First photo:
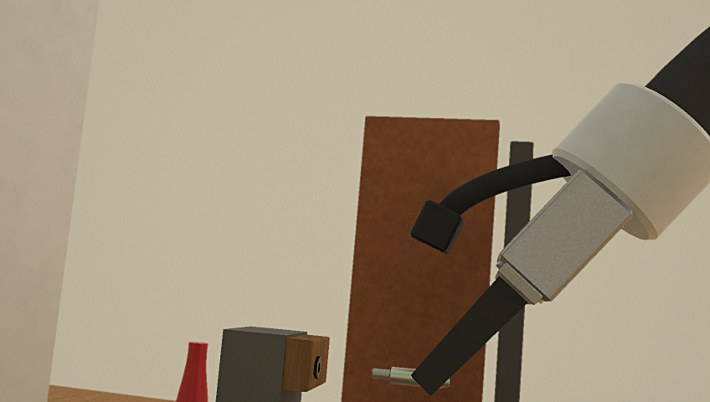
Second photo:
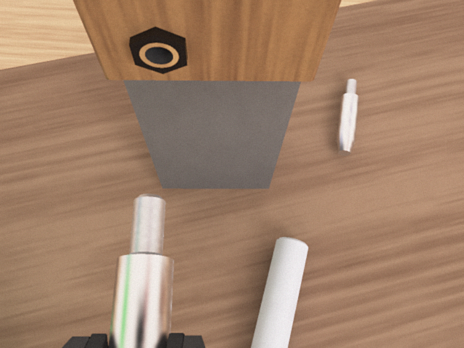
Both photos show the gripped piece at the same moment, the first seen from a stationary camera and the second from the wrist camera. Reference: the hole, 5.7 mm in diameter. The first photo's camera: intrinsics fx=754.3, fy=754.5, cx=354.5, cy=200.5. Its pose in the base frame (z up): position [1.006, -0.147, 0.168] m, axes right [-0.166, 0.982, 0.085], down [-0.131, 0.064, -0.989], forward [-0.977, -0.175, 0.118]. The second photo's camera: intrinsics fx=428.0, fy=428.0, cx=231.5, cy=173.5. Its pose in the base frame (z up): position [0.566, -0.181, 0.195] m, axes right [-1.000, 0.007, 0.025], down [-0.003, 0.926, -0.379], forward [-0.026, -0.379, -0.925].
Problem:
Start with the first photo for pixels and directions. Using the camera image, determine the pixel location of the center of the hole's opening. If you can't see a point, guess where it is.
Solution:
(319, 367)
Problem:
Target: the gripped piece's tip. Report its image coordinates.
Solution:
(371, 373)
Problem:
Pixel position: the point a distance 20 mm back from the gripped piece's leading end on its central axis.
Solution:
(407, 376)
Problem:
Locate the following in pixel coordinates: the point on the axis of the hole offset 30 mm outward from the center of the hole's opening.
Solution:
(371, 373)
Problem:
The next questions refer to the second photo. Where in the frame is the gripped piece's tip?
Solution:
(150, 197)
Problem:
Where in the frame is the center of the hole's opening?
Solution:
(159, 55)
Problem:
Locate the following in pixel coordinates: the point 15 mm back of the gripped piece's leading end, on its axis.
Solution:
(143, 284)
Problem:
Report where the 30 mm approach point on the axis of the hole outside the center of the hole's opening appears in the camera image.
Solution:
(149, 195)
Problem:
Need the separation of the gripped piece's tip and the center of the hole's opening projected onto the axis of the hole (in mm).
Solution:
30.3
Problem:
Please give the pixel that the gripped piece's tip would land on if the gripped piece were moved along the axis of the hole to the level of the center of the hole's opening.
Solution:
(159, 55)
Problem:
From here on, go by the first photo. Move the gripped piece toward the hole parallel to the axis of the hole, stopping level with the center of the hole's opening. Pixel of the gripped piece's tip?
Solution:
(319, 367)
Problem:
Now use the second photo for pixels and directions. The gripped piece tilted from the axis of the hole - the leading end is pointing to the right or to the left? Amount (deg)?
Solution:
0.1° right
